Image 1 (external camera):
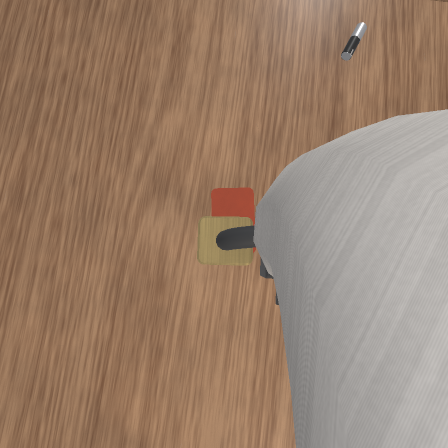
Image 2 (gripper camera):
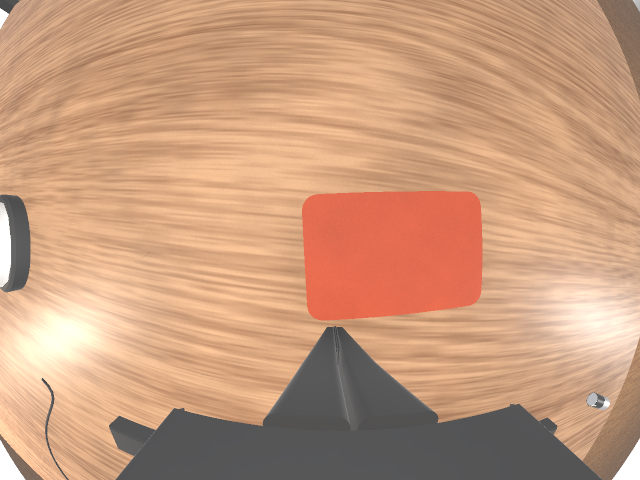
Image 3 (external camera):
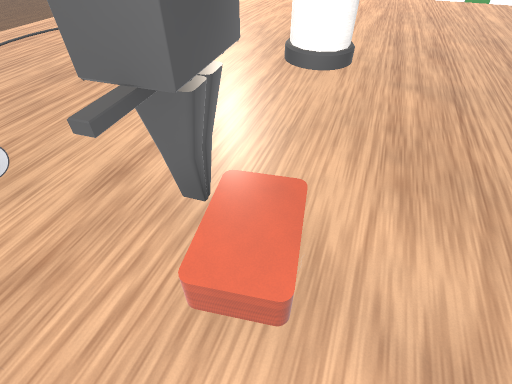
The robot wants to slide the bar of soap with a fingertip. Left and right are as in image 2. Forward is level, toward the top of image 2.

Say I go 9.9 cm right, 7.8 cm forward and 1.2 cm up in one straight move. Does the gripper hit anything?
Yes
